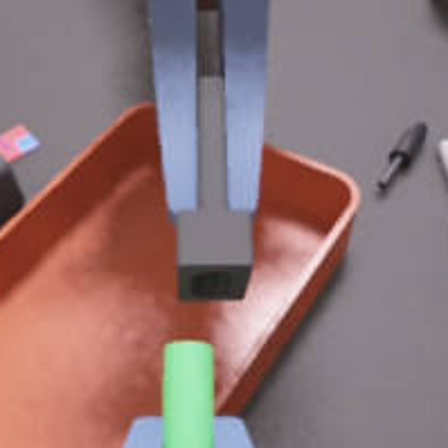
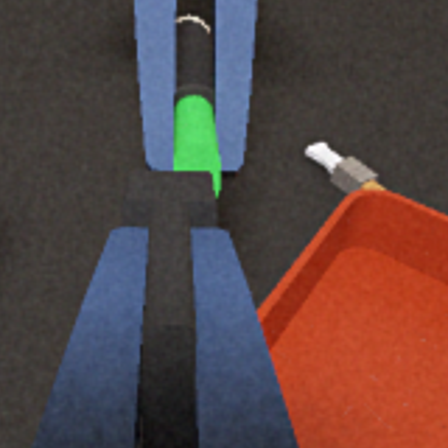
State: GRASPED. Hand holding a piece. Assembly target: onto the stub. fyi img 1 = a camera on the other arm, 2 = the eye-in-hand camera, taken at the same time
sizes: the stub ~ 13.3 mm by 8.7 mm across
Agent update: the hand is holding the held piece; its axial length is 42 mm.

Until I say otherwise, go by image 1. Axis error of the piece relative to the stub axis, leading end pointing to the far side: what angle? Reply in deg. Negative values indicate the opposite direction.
0
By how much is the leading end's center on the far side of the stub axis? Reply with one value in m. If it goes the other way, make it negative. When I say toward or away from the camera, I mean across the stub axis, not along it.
+0.0022
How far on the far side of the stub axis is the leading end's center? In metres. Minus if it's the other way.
+0.0022
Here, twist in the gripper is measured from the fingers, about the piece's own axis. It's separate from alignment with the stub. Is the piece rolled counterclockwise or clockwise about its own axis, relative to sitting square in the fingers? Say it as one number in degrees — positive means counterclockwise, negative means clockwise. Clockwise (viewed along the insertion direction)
0
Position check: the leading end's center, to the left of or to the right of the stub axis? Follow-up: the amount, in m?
Right, 0.0049 m
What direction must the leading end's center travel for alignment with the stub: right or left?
Left
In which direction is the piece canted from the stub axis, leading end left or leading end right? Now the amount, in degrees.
0 degrees
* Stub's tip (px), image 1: (188, 352)
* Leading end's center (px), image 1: (213, 285)
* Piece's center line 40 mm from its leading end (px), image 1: (209, 113)
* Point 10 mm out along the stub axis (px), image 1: (188, 301)
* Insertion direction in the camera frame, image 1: [0.00, 0.95, -0.31]
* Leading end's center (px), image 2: (169, 221)
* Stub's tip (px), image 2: (196, 175)
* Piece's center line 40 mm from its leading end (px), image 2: (168, 385)
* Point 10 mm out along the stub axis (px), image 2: (198, 199)
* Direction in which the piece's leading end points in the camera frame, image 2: [-0.03, -0.29, 0.96]
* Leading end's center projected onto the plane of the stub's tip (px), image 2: (169, 185)
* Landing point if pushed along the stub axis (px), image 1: (214, 355)
